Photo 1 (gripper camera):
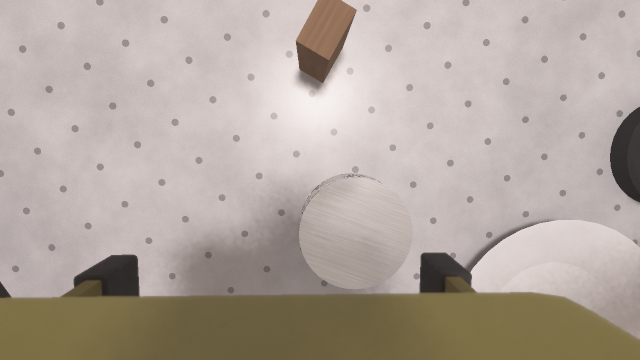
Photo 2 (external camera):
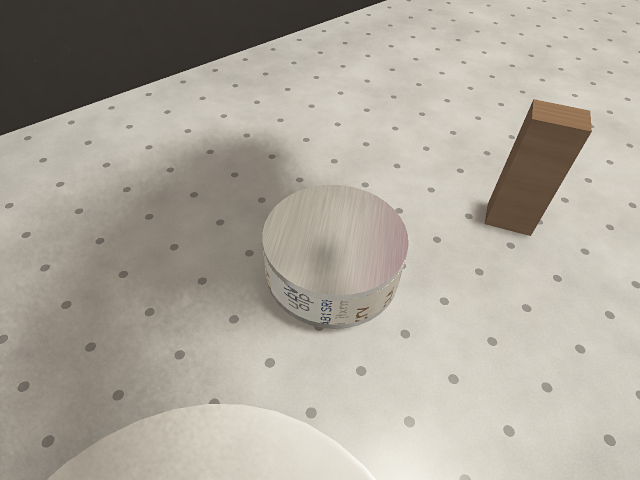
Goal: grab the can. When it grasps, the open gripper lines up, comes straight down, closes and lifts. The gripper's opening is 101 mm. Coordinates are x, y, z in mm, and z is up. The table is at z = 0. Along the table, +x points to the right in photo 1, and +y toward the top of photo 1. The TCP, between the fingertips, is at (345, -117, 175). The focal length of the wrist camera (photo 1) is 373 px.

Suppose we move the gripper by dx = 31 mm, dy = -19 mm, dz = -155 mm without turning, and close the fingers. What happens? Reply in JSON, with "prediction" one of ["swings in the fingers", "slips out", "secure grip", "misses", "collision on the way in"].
{"prediction": "collision on the way in"}

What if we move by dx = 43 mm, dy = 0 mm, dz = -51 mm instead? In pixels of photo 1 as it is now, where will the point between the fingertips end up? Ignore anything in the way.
(375, 240)
